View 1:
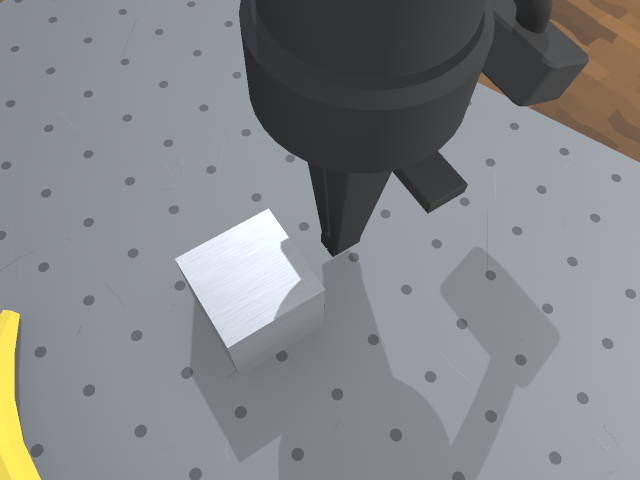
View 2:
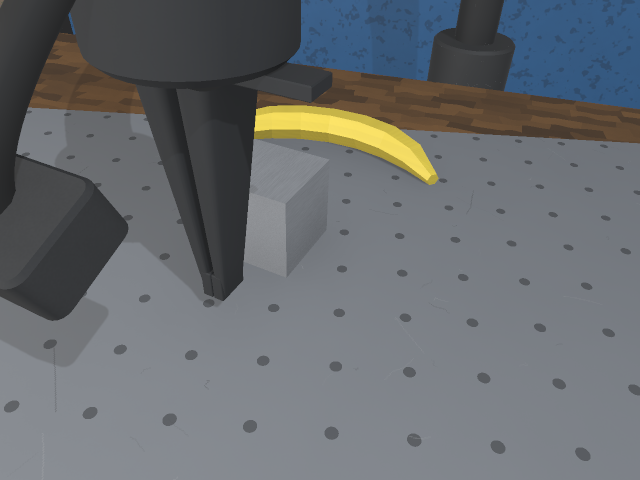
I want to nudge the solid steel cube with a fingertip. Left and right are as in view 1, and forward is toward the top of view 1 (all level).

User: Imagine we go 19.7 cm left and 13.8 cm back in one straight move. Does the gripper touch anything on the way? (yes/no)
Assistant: yes
